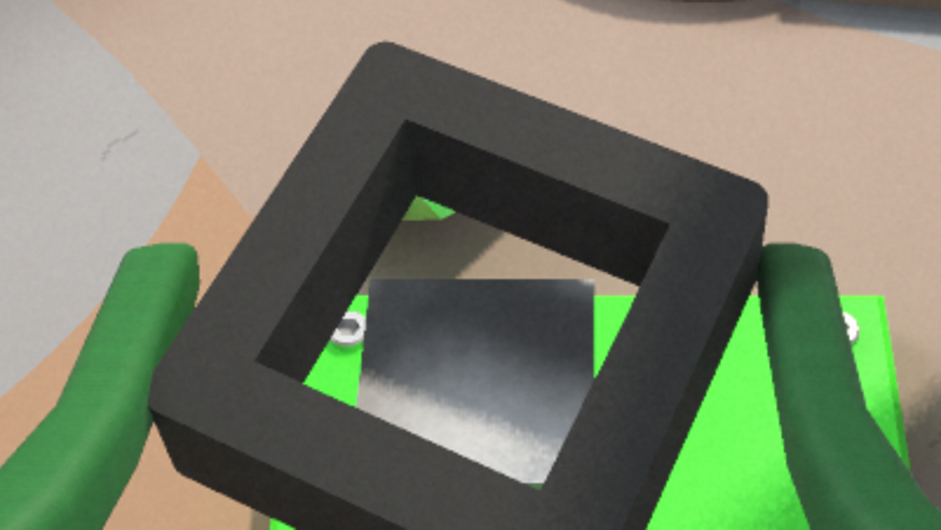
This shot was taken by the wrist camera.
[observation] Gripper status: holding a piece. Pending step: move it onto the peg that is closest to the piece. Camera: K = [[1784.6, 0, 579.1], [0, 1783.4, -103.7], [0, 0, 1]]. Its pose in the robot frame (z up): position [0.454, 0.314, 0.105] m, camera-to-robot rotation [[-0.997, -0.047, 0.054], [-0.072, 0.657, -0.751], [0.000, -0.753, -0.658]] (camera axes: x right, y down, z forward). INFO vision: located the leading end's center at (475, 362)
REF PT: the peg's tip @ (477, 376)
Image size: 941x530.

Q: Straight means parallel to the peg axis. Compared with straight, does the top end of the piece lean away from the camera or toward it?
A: toward
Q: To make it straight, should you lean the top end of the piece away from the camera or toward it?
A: away
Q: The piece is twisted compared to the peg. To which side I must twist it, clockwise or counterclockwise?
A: Counterclockwise
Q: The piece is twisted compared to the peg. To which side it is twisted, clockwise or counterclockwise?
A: Clockwise
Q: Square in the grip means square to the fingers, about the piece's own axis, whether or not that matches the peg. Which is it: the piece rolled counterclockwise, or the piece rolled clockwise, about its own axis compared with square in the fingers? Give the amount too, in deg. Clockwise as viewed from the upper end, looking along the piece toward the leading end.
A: clockwise, 24.8°
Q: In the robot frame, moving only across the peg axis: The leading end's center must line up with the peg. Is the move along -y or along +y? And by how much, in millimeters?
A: -y, 1 mm
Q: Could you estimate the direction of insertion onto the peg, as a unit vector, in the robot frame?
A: [0.00, 0.00, -1.00]
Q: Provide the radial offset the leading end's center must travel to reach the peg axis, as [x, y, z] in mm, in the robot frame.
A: [0.1, -0.8, 0.0]
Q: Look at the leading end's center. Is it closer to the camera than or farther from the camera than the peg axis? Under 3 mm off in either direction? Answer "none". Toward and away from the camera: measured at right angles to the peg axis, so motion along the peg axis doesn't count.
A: none
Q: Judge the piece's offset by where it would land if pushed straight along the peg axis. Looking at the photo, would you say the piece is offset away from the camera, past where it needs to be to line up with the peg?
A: No
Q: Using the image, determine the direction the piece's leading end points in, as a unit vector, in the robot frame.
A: [0.00, -0.14, -0.99]
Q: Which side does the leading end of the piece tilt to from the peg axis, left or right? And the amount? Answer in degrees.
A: right, 1.2°
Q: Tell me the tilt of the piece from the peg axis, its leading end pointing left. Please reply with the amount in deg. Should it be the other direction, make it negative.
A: -1.2
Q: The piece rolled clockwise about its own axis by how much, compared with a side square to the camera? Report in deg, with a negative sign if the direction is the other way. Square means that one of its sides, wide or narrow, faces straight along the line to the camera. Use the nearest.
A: 32.9
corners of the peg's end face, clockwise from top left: (369, 279), (594, 279), (596, 483), (347, 483)
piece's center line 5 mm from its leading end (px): (471, 326)
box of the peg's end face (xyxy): [347, 279, 596, 483]
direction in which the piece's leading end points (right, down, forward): [0.01, 0.65, 0.76]
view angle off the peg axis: 33.9°
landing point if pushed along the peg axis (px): (477, 386)
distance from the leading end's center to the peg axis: 1 mm
